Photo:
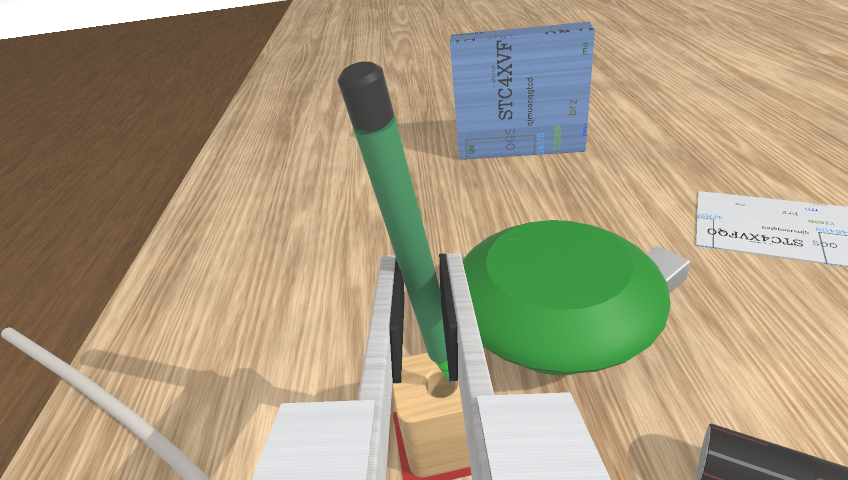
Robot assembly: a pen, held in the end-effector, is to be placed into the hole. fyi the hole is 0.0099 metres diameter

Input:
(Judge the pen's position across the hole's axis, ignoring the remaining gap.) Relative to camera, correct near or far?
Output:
Far

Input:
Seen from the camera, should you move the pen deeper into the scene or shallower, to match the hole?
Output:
Deeper

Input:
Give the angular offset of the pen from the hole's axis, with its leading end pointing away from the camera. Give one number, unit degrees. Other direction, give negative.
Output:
4

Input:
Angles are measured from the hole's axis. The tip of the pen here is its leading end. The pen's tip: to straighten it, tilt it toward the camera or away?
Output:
Toward, by 4°.

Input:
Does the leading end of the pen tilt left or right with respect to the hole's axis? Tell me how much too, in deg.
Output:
Right, 5°

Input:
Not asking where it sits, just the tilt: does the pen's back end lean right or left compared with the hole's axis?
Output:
Left

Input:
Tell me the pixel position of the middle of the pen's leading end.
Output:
(451, 382)

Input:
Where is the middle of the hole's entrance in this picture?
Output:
(440, 382)

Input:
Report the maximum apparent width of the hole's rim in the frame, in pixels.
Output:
30 px

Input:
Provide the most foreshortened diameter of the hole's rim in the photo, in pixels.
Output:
26 px

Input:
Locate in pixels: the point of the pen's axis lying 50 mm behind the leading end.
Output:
(421, 282)

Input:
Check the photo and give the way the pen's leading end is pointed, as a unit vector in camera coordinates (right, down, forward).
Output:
[0.19, 0.70, 0.69]

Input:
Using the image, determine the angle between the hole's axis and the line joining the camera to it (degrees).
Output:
35°

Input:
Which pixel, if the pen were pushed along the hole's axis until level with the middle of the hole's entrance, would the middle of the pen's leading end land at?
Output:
(451, 386)

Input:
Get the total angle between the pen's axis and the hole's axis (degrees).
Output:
7°
